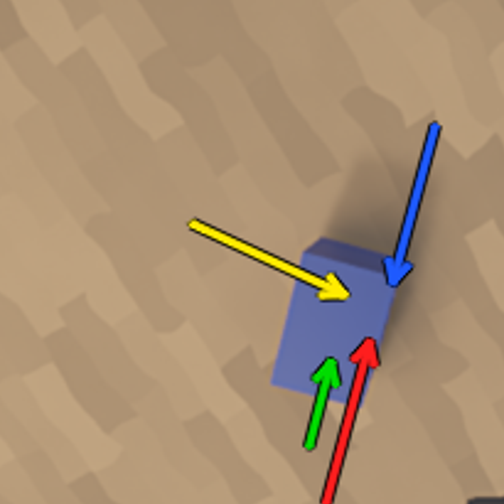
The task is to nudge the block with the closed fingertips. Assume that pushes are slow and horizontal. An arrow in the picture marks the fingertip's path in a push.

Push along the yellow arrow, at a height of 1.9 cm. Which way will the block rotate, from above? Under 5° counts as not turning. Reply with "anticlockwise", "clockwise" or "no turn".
clockwise
